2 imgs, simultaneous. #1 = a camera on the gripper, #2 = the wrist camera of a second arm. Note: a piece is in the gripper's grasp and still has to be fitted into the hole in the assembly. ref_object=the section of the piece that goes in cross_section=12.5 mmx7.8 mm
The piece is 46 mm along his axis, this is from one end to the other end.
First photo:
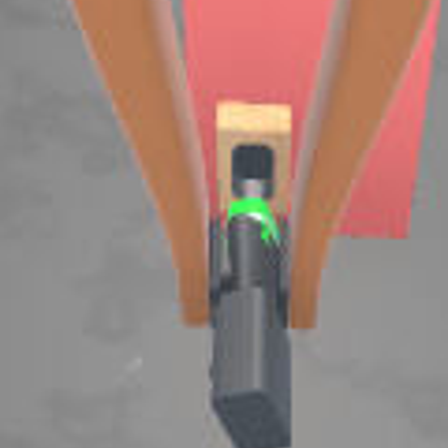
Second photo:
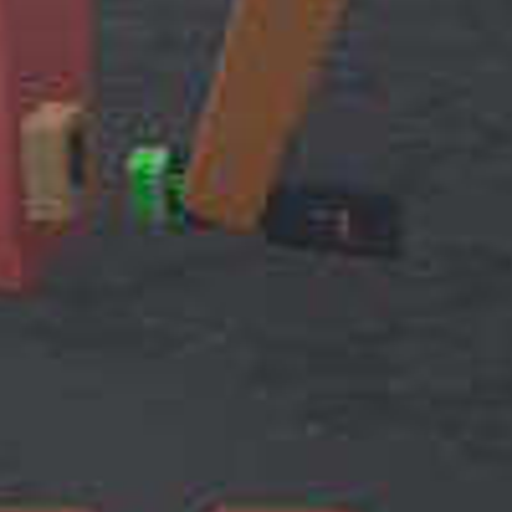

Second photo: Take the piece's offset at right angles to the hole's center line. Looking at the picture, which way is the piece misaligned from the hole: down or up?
Down

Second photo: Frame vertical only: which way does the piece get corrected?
Toward the top

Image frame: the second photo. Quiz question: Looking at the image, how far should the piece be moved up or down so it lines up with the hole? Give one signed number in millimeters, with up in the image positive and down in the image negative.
+2.7 mm

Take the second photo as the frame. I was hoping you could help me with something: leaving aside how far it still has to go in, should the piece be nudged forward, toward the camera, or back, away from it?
forward

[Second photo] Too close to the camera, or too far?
Too far.

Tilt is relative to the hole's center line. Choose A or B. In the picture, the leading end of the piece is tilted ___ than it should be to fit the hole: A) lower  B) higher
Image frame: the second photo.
B

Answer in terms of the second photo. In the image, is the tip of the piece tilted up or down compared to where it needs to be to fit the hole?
up

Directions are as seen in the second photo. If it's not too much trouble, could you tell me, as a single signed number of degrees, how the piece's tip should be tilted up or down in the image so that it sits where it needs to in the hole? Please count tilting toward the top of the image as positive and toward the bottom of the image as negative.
-3°
